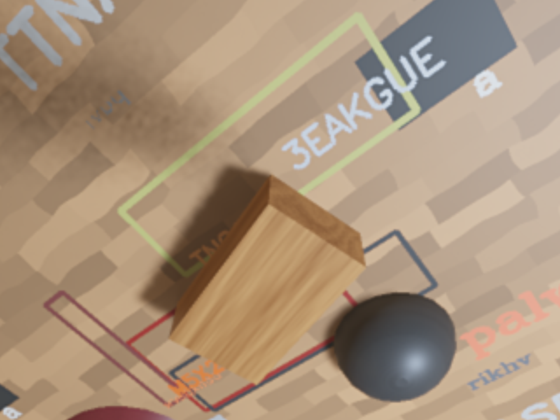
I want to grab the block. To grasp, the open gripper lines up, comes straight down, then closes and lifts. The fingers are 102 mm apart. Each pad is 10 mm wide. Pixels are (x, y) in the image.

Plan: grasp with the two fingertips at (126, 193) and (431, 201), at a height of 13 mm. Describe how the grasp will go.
A finger catches its edge, and pushes it aside.
